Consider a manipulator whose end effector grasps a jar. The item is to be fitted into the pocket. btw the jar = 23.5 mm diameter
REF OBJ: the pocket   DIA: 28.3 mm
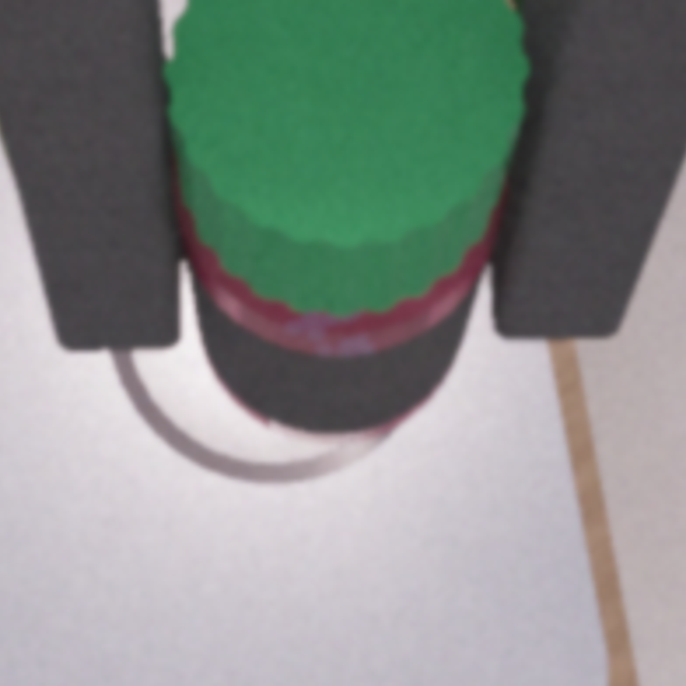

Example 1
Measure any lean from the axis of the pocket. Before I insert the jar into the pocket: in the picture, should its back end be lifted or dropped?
Dropped
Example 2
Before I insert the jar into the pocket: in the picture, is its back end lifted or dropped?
Lifted
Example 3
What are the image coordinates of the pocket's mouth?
(273, 312)
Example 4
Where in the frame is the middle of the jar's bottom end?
(330, 318)
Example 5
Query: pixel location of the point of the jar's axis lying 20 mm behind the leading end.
(336, 224)
